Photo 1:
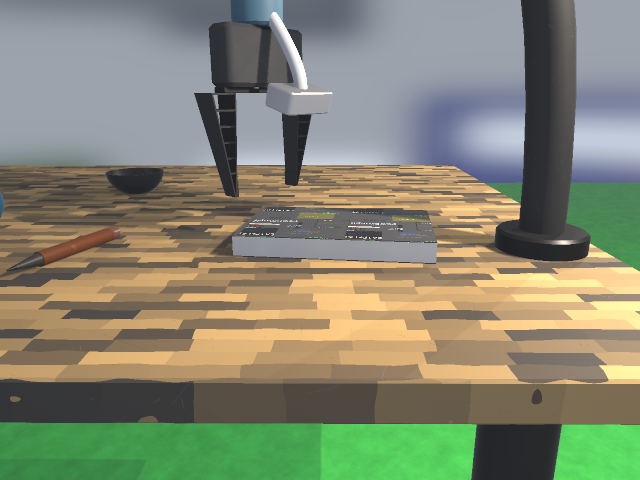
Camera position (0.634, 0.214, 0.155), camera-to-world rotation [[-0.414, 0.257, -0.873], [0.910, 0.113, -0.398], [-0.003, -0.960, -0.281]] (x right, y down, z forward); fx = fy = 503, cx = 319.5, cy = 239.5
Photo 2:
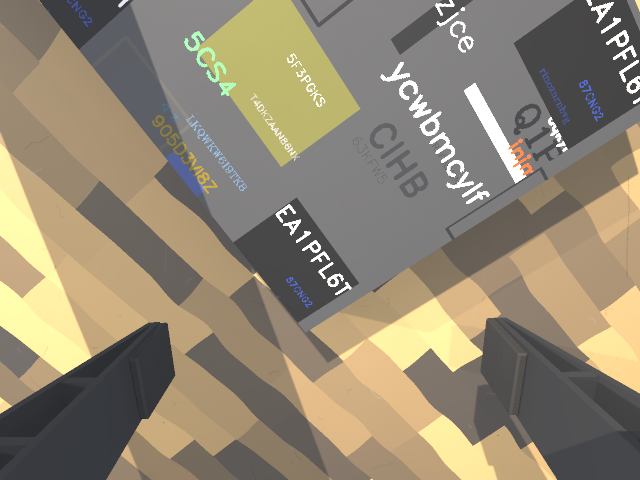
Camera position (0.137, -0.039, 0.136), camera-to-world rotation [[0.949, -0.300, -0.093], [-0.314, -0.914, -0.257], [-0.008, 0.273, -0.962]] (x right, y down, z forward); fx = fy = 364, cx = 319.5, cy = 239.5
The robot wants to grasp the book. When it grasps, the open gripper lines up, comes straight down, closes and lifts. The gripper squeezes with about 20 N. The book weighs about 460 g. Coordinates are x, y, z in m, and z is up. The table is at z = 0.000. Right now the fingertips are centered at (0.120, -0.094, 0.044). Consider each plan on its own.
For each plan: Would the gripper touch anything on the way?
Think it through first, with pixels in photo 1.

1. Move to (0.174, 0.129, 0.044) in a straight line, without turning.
Path of the gripper's tip: (263, 190) to (441, 217)
Height above the table: 0.044 m to 0.044 m
Nothing is in the way.
Answer: No.

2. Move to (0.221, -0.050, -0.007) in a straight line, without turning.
Path of the gripper's tip: (263, 190) to (252, 259)
Height above the table: 0.044 m to -0.007 m
After 0.054 m, a finger hits the book at (283, 209).
Answer: Yes.
